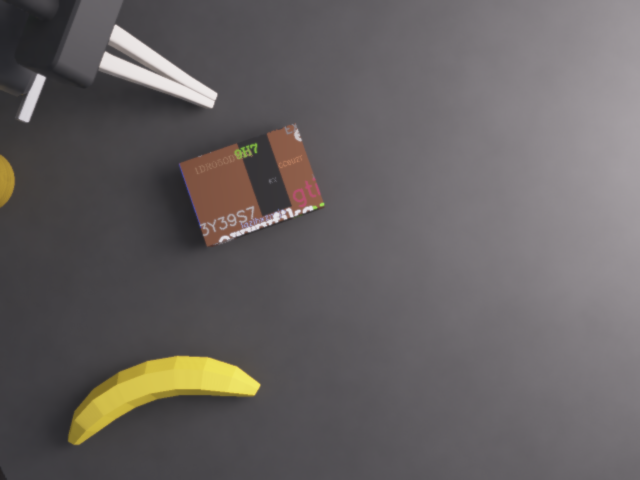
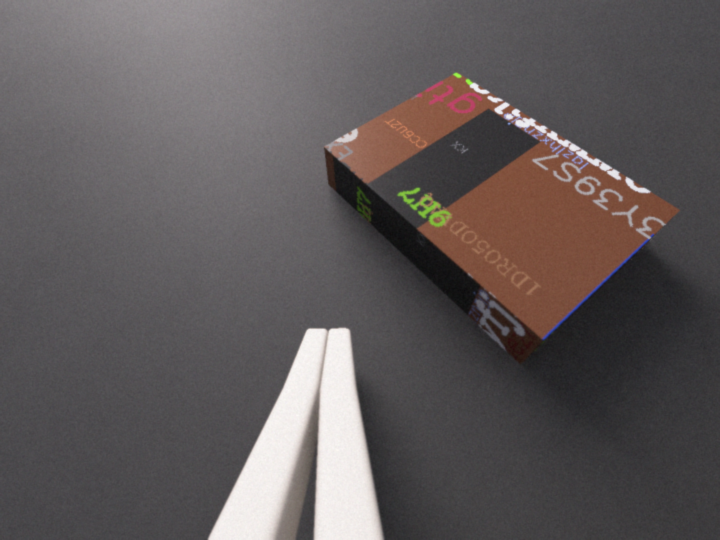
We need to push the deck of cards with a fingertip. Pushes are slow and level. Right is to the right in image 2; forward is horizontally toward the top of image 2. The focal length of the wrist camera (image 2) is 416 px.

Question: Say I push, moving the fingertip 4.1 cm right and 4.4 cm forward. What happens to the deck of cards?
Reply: It slides along with almost no turn.
